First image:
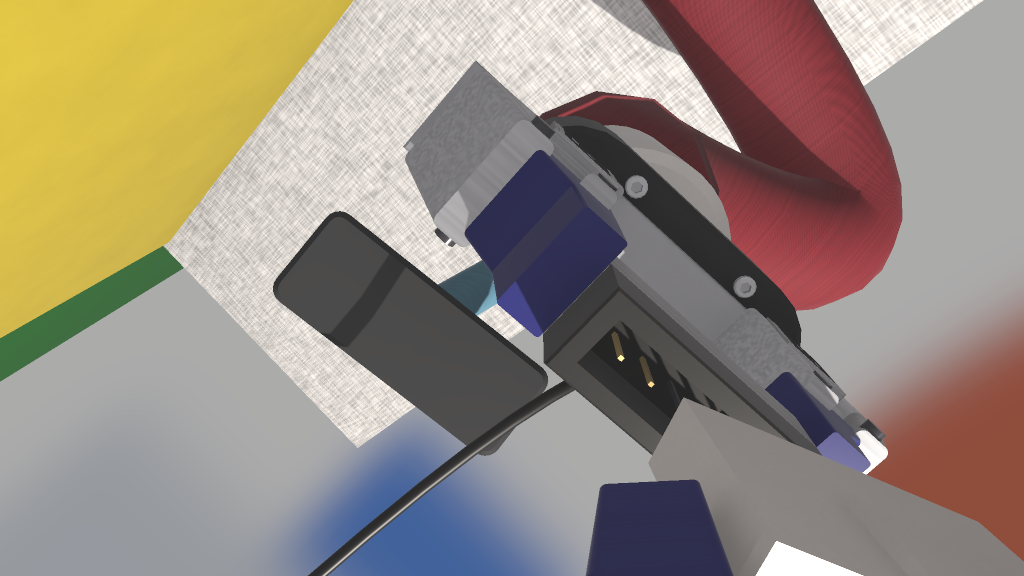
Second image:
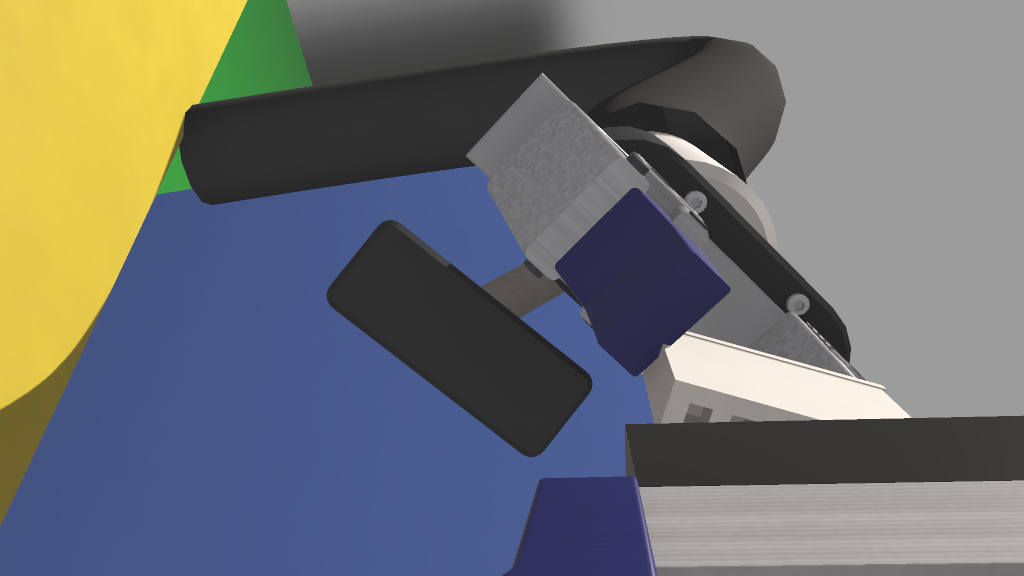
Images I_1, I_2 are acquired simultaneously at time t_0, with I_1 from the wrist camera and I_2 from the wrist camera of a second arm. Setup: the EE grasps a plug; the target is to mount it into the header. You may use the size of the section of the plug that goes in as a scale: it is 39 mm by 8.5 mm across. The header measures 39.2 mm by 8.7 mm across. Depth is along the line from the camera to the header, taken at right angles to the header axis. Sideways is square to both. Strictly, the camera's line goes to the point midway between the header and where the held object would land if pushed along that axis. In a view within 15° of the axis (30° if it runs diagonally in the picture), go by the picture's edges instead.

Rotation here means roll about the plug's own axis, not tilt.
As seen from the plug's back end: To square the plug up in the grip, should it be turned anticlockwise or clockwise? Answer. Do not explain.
Anticlockwise

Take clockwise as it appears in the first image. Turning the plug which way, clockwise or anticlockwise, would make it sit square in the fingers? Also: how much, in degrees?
Anticlockwise, 29°

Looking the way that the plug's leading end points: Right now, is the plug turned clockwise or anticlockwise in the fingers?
Clockwise

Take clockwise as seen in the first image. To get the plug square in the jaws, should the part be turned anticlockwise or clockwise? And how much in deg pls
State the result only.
Anticlockwise, 29°
